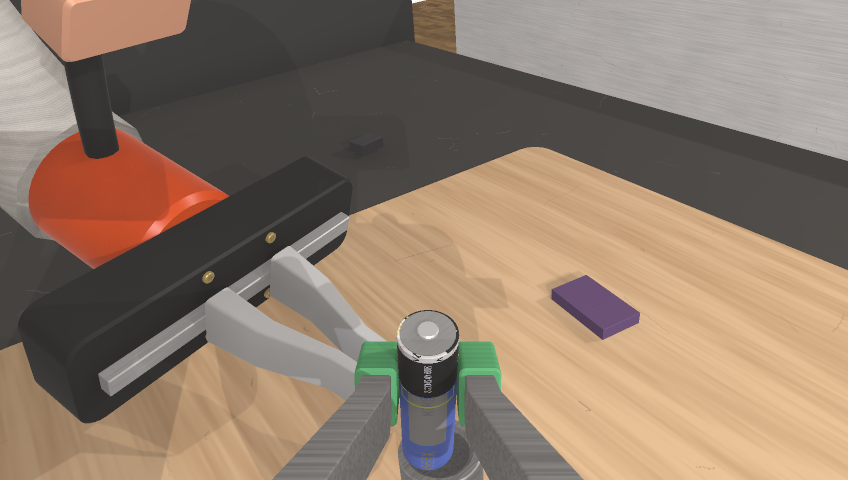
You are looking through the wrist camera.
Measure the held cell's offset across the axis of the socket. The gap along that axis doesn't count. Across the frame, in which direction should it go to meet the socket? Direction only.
right

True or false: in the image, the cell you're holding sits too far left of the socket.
True

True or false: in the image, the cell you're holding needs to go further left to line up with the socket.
False

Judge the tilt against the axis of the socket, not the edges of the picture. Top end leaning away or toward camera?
toward

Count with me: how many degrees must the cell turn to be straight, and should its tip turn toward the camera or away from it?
11.2 degrees, toward the camera.

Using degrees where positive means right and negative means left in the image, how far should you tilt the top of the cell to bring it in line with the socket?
-3.2°

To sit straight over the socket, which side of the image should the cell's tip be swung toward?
Right

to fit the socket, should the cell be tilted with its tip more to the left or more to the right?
right
